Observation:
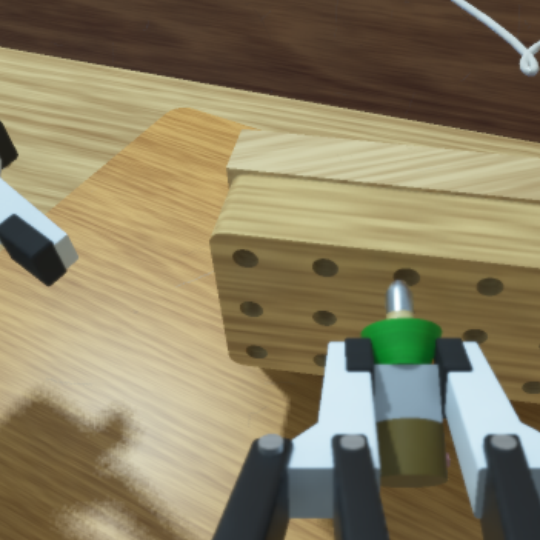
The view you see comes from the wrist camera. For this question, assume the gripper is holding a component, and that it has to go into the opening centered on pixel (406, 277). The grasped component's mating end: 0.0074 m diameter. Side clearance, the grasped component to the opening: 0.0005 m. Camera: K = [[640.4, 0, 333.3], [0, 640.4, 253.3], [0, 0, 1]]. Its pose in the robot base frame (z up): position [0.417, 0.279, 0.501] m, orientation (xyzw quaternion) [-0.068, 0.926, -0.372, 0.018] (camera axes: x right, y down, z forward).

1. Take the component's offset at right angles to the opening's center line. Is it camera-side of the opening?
Yes.

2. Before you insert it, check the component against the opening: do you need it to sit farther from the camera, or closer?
Farther

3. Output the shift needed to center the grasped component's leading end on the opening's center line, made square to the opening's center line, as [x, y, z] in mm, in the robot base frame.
[-2.9, 0.0, -19.5]

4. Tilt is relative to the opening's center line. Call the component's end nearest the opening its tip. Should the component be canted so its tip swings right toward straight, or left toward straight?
Right

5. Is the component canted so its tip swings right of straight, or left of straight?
Left

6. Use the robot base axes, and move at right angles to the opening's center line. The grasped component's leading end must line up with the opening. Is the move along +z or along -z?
-z

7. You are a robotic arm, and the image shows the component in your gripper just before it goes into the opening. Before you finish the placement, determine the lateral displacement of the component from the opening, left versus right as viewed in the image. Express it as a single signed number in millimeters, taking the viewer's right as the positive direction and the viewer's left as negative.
-2.2 mm

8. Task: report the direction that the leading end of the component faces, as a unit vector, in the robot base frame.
[0.14, -0.96, 0.25]

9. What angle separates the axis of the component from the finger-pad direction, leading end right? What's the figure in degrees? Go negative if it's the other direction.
0

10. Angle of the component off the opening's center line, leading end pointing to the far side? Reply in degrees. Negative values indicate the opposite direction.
-15

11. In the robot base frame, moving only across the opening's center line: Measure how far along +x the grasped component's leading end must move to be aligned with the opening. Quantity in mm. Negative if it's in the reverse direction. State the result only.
-2.9

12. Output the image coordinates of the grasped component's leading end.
[398, 283]

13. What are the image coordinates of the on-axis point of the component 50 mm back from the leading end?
[409, 478]

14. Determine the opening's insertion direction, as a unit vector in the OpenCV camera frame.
[0.14, -0.71, 0.69]

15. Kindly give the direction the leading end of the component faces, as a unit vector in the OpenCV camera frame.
[0.00, -0.87, 0.49]

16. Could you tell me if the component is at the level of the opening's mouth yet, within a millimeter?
No

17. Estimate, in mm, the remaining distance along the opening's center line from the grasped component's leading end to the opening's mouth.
20.2 mm

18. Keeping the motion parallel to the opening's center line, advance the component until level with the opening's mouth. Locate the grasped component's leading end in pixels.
[403, 231]
